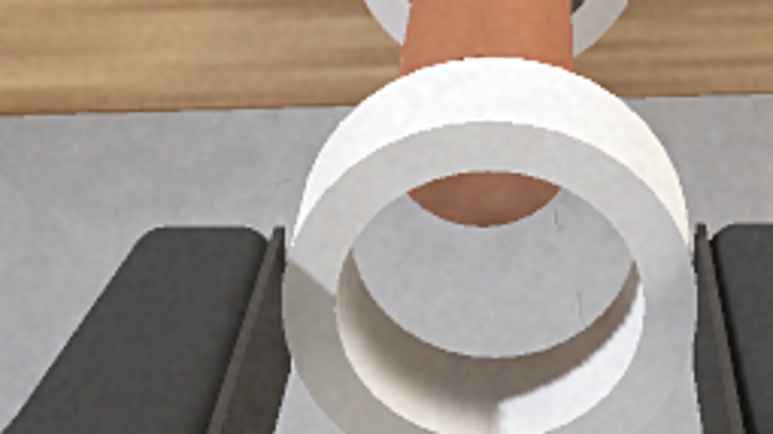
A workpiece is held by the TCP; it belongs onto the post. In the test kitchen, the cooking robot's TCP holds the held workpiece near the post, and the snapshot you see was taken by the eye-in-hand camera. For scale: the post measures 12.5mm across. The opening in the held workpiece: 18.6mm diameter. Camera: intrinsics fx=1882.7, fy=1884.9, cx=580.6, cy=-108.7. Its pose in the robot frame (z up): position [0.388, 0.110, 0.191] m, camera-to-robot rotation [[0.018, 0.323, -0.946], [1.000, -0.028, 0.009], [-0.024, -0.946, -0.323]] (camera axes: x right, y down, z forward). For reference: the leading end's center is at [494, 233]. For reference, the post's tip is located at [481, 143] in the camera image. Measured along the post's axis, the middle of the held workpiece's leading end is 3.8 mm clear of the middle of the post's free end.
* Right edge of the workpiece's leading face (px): [685, 243]
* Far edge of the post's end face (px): [476, 226]
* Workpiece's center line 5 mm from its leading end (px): [492, 272]
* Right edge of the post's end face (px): [575, 148]
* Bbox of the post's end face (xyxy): [387, 57, 575, 226]
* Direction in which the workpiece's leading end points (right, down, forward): [-0.02, -0.32, 0.95]
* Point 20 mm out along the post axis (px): [470, 303]
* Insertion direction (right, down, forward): [-0.02, -0.32, 0.95]
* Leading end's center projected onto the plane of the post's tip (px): [495, 205]
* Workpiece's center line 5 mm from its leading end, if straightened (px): [491, 272]
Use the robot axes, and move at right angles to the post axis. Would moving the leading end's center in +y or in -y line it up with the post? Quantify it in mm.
-y, 1 mm
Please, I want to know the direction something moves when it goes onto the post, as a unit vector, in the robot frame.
[-1.00, 0.00, 0.00]
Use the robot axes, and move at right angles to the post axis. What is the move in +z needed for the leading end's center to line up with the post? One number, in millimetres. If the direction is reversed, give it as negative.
5
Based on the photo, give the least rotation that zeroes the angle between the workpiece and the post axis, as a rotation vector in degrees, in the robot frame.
[0, 0, 0]
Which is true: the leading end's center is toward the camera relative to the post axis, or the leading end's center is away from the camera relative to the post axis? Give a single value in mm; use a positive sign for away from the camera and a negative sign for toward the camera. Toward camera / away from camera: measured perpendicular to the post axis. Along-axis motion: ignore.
5
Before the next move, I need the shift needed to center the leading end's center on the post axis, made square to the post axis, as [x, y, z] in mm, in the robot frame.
[0.0, -0.7, 4.6]
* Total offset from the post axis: 5 mm
